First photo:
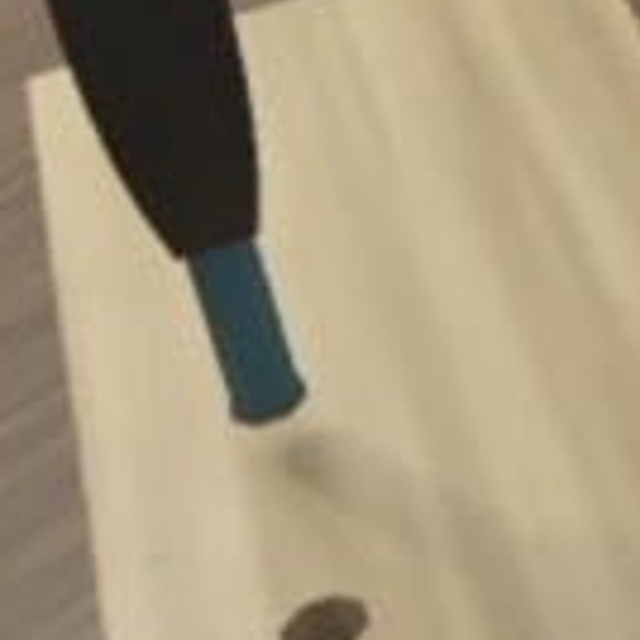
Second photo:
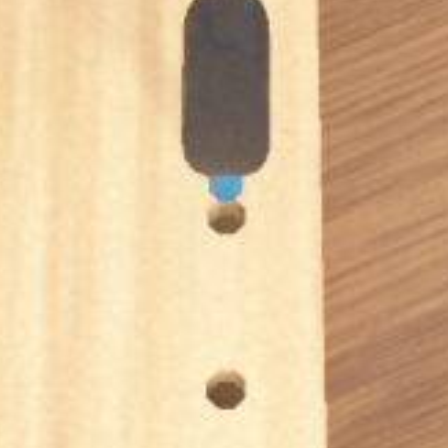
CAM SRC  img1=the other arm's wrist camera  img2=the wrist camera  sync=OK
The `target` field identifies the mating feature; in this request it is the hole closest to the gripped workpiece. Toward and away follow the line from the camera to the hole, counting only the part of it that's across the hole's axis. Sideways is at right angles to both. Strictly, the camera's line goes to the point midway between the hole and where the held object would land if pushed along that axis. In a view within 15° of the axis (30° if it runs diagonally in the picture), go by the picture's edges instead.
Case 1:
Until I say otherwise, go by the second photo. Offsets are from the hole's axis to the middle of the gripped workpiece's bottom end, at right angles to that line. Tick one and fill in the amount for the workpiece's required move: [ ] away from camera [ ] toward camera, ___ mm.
Toward camera, 3.2 mm

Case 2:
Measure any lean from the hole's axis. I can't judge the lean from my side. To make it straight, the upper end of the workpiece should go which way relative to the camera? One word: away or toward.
away

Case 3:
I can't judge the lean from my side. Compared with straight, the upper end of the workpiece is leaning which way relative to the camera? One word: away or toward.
toward
